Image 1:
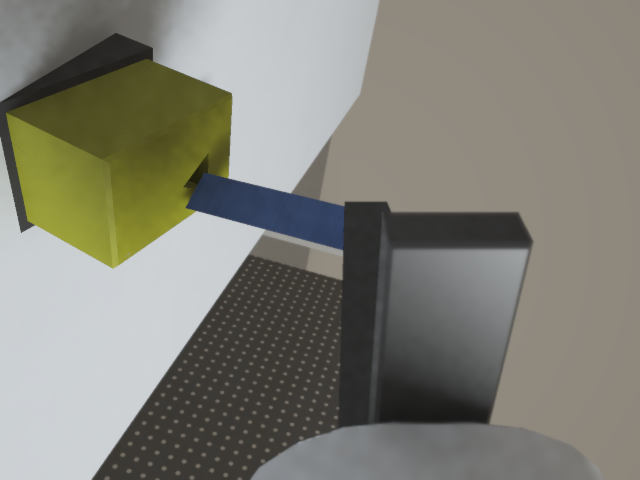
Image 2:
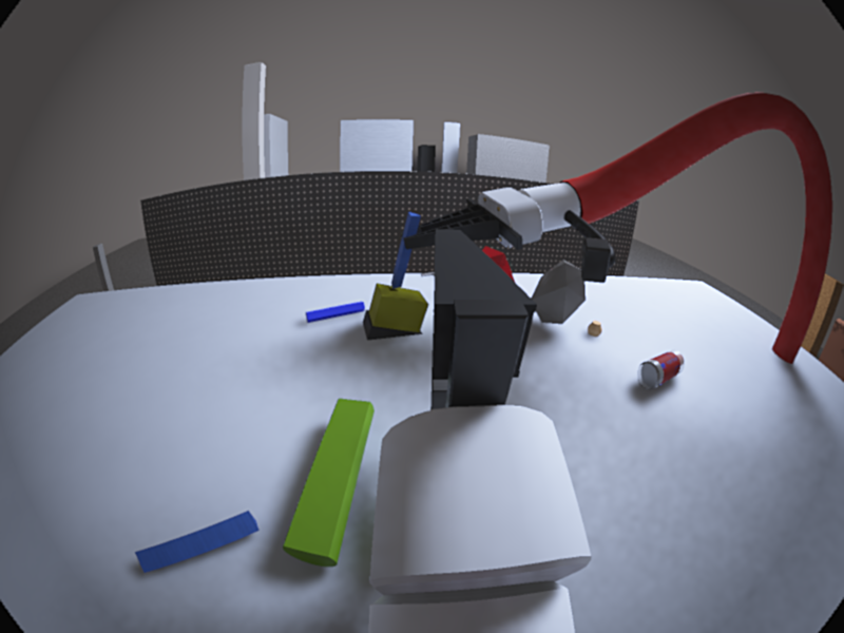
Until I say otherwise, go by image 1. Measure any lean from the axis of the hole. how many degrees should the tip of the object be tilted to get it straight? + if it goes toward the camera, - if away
+2°
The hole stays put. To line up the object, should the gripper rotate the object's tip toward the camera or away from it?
Rotate the tip 2° toward the camera.
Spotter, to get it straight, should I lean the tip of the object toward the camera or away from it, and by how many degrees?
Toward the camera, 2°
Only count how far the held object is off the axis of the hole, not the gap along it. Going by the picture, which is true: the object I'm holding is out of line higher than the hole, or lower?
lower
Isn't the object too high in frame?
No
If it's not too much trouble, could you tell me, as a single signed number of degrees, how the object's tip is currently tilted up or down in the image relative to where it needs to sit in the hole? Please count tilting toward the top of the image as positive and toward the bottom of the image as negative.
-10°
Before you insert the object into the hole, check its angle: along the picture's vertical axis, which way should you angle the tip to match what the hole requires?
Up
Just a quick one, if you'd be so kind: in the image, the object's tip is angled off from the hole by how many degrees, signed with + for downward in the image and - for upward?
+10°
